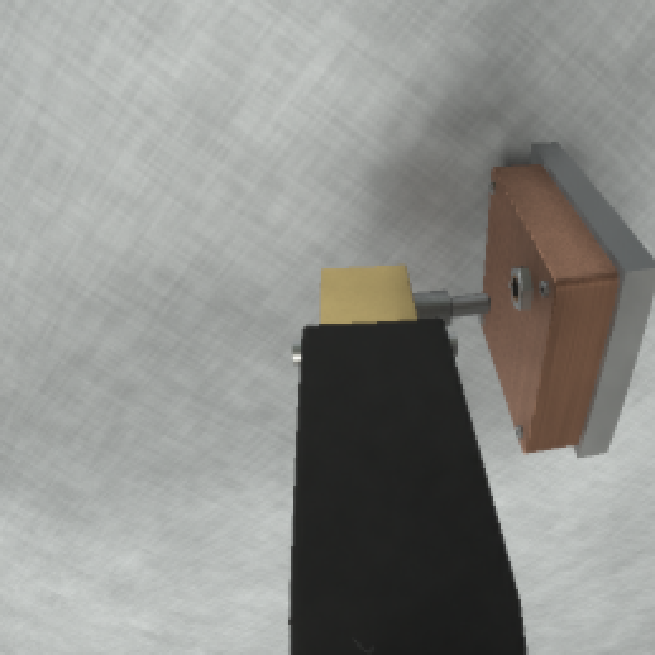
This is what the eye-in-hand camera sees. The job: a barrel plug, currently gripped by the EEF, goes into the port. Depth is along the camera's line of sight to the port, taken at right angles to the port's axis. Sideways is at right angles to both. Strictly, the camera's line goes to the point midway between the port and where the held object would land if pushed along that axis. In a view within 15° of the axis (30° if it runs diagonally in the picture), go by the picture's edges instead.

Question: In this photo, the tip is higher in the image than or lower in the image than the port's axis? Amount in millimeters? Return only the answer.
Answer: Lower, 3.0 mm

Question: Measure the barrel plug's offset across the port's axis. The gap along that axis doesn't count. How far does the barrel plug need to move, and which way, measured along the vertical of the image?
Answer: 3.0 mm toward the top

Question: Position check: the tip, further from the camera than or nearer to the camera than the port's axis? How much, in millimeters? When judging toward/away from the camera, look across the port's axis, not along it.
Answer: Unclear from this view: somewhere between 11.0 mm nearer and 0.0 mm. I'd look again from closer, or from another side.

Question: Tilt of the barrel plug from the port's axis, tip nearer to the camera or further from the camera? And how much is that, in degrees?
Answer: Can't tell exactly from this view: somewhere between 10° nearer and 20° further. I'd look again from closer, or from another side.
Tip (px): (488, 302)
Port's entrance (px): (515, 288)
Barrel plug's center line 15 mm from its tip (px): (431, 309)
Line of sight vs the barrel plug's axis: 74°
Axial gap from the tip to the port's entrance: 8.3 mm
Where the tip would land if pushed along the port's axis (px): (520, 299)
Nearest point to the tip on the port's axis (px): (485, 291)
